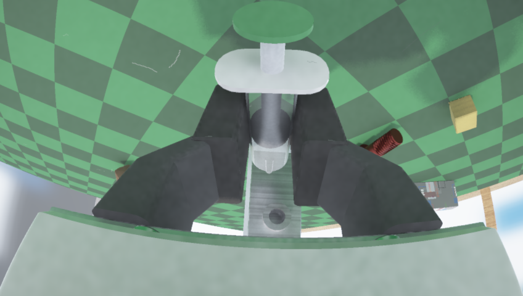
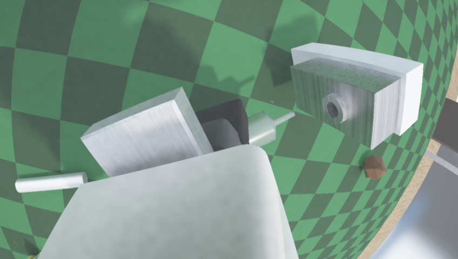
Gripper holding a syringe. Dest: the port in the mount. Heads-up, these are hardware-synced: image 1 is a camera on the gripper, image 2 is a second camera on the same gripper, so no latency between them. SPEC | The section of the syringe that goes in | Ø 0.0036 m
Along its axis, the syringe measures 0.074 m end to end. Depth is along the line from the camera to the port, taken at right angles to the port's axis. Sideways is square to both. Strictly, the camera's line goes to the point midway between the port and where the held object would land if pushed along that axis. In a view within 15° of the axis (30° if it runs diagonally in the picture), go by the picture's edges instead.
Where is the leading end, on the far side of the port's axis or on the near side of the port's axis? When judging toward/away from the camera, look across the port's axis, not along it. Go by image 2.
far side

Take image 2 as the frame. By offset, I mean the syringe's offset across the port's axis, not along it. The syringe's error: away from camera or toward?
Away from the camera.

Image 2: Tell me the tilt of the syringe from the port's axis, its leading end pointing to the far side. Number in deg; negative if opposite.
-6.9

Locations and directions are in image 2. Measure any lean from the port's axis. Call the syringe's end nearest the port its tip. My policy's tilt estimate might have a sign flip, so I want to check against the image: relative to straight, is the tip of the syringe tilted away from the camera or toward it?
The tip is tilted toward the camera.

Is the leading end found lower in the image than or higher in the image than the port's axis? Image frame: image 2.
higher

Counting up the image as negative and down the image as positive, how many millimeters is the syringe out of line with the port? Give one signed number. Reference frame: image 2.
-6.6 mm
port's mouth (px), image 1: (277, 216)
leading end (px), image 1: (269, 170)
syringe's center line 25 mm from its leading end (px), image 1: (270, 139)
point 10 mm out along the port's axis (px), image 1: (280, 211)
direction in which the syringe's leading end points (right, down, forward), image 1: [0.01, 0.53, 0.85]
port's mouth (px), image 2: (332, 110)
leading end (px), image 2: (293, 113)
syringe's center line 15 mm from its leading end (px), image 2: (266, 126)
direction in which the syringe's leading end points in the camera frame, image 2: [0.90, -0.43, 0.06]
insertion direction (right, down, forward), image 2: [0.90, -0.40, 0.18]
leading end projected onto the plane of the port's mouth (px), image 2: (306, 107)
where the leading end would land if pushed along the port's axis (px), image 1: (267, 176)

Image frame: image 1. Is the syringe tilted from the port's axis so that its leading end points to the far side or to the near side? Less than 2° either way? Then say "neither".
near side

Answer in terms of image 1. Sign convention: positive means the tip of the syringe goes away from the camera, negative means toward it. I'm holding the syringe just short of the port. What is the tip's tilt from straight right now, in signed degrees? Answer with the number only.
-3.7
